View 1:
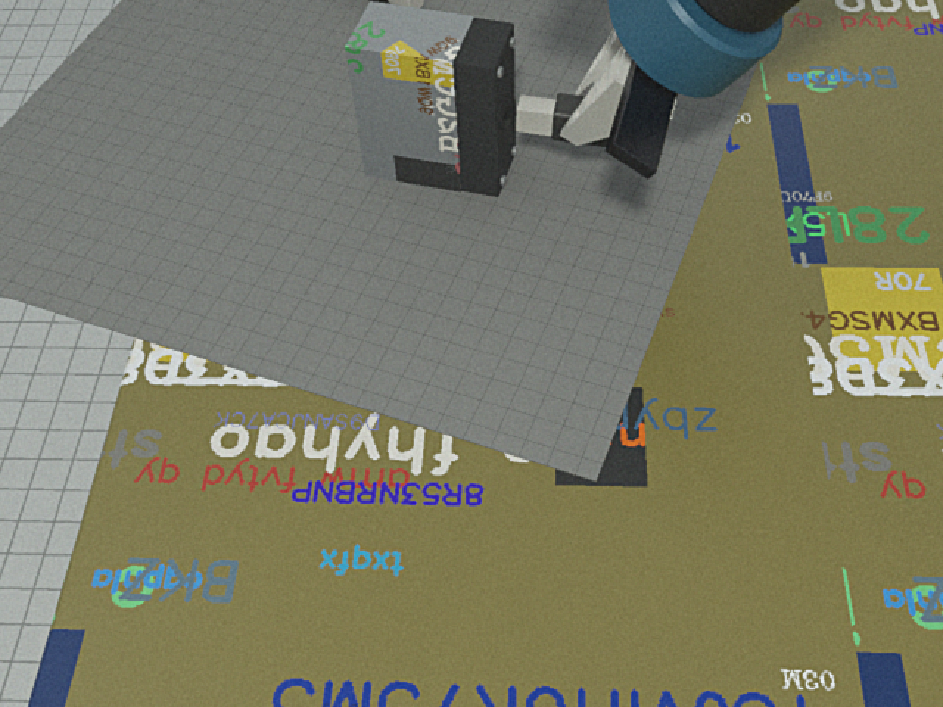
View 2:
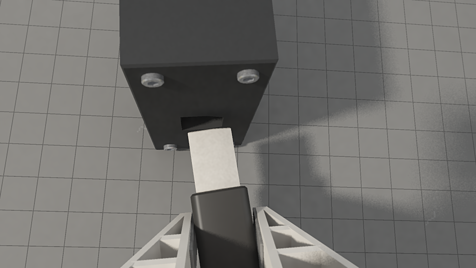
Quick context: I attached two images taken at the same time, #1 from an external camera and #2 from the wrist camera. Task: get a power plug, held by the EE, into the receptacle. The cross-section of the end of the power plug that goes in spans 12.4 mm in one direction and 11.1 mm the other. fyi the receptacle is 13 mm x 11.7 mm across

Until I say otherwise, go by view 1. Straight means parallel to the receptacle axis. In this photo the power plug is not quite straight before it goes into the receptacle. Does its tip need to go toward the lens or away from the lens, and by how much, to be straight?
Away from the lens, 6°
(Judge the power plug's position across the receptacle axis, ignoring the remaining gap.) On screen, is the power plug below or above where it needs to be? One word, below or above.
above
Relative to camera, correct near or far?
Far
